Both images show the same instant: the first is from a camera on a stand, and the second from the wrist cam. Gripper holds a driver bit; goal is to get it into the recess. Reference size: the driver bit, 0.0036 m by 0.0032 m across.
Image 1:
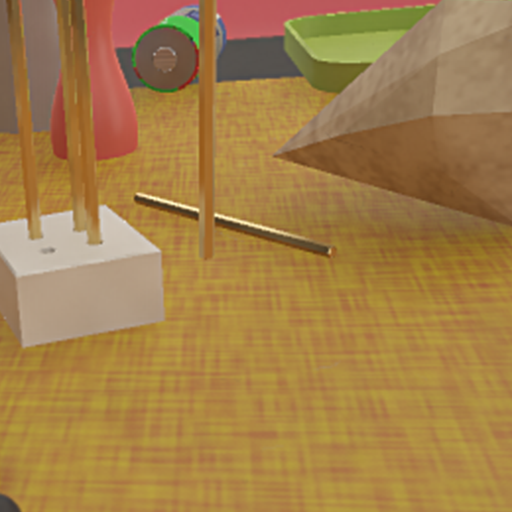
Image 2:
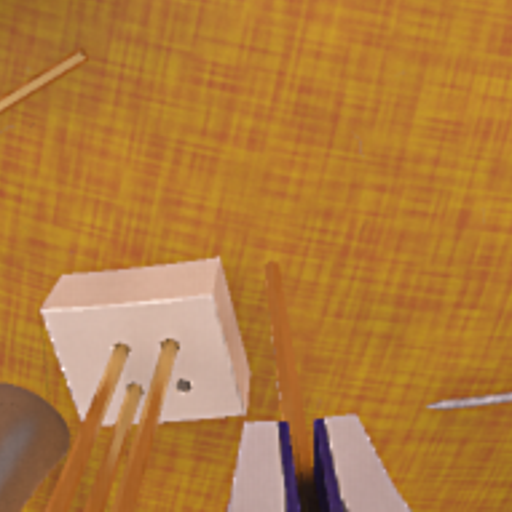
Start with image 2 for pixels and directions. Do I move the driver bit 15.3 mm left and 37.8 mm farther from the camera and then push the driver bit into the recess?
No. Swing the driver bit's rear end 4 degrees left, pivoting on its tip. Turn it 10 degrees counterclockwise, as seen from its rear end. Then make that move, and push it straight in.
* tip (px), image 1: (206,256)
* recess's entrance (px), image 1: (47,250)
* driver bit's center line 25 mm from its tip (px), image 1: (206,154)
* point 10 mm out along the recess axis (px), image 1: (44,212)
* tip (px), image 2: (271,267)
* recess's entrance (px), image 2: (182,386)
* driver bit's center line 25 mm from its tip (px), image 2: (279,325)
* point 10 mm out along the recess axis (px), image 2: (177,411)
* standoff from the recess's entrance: 1.7 mm
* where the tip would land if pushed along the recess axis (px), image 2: (271,263)
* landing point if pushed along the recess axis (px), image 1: (206,263)
